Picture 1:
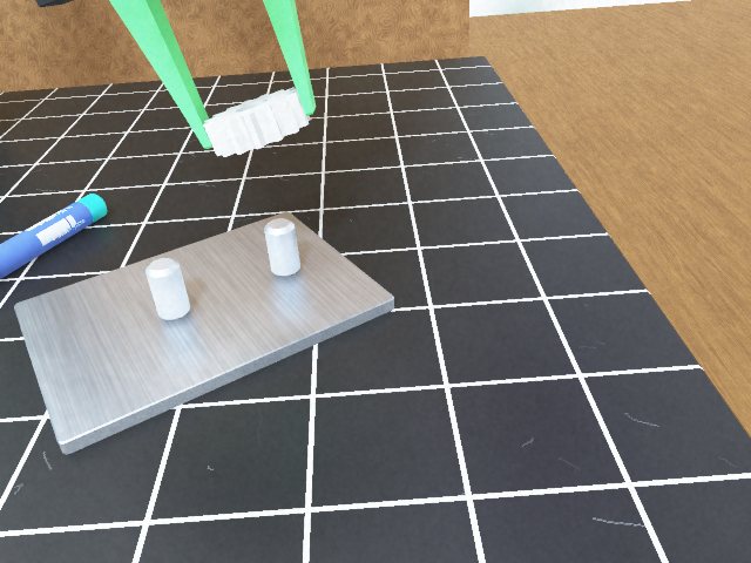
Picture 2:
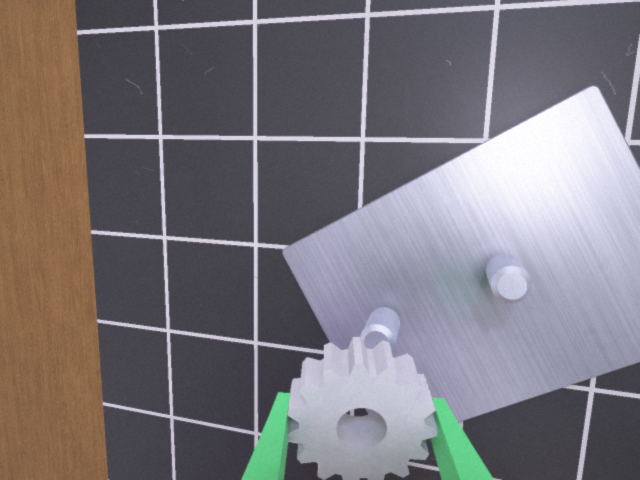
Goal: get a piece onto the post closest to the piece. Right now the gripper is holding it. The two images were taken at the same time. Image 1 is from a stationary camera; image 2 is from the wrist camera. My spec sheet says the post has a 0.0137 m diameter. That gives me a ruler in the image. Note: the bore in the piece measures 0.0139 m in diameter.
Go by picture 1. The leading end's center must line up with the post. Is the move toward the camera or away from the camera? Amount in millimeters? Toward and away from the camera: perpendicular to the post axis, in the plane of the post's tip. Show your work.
Picture 1: leading end at (263, 136), post at (278, 223)
Picture 2: leading end at (358, 397), post at (376, 342)
Let g be the gap along the axis, d the offset away from picture 1's camera, and s the offset to the right in picture 1
s ≈ -0.5 mm
In picture 1 it looks 36.4 mm out along the axis: 0.88 g + 0.47 d = 36.4
In picture 2 it looks 17.2 mm out along the axis: 0.41 g + 0.83 d + 0.39 s = 17.2
Solving: g = 41.0 mm, d = 0.7 mm
Answer: Toward, 0.7 mm

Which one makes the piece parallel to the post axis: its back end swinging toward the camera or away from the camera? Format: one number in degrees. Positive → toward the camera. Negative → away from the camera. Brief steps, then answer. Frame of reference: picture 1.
If it were straight, the piece would be seen about 69° from end-on
It's seen about 80° from end-on
Its back end leans 80 - 69 = 11° away from the camera, so its leading end points toward the camera
Answer: 11

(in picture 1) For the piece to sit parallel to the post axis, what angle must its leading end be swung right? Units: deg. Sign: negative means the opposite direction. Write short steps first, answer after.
Leading end at (263, 136)
10 mm back along its center line: (254, 113)
If it were straight, that would be at (259, 113)
The difference has a component of 5.4 px left
At about 2.47 px/mm, that's 5.4 / 2.47 = 2.2 mm
Its back end leans asin(2.2 / 10) = 13° that way, so its leading end points right
Answer: -13

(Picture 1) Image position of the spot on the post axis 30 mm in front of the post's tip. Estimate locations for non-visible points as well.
(268, 161)

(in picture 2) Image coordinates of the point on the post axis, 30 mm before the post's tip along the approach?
(363, 378)

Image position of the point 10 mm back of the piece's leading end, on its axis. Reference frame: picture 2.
(360, 420)

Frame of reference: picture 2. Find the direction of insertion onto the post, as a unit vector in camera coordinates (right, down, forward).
[0.27, -0.17, 0.95]

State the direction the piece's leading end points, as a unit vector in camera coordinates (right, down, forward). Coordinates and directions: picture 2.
[0.02, -0.31, 0.95]

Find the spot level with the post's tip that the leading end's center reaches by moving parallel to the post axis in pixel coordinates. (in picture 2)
(378, 345)

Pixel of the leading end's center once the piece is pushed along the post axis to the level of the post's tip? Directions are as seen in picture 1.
(277, 222)
